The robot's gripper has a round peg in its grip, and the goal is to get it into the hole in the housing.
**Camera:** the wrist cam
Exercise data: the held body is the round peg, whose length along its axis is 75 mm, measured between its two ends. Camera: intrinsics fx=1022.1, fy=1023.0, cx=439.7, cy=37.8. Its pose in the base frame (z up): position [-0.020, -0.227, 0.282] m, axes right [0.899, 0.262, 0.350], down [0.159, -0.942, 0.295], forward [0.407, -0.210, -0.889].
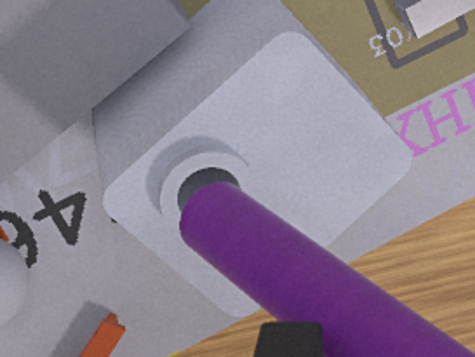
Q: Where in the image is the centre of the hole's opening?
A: [209, 196]
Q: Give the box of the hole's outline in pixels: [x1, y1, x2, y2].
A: [177, 167, 240, 224]
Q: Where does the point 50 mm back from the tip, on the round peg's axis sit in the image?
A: [371, 337]
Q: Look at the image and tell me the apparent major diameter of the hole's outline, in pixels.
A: 65 px
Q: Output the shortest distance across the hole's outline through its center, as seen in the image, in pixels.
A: 56 px
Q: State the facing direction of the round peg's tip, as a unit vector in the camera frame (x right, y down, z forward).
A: [-0.66, -0.26, 0.70]
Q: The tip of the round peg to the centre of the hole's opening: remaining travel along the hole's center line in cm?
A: 4.22 cm
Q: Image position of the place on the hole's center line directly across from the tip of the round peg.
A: [241, 288]
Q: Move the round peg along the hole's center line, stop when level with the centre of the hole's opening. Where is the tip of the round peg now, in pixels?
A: [184, 133]
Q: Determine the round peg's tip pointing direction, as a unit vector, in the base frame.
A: [-0.35, -0.07, -0.93]
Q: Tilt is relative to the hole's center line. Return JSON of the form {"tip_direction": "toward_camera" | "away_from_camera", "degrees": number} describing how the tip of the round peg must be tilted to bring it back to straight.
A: {"tip_direction": "away_from_camera", "degrees": 6.3}
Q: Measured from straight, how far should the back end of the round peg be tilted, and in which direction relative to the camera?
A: 6.3°, toward the camera
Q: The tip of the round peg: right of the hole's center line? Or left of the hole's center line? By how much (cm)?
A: left, 0.06 cm
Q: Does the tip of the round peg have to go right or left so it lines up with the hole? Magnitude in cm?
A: right, 0.06 cm
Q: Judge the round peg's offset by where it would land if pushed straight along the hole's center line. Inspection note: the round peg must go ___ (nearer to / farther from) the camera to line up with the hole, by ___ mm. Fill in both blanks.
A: Farther from, 17.4 mm
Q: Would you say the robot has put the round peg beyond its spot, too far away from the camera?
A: No
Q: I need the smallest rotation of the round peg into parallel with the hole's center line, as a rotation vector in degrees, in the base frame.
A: [4, -20, 0]
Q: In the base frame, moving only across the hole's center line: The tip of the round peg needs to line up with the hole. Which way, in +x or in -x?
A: +x
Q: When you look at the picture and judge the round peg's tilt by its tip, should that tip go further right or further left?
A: The tip should go further right.
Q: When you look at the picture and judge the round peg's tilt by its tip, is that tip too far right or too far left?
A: The tip is too far left.
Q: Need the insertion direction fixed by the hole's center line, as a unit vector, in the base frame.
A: [0.00, 0.00, -1.00]
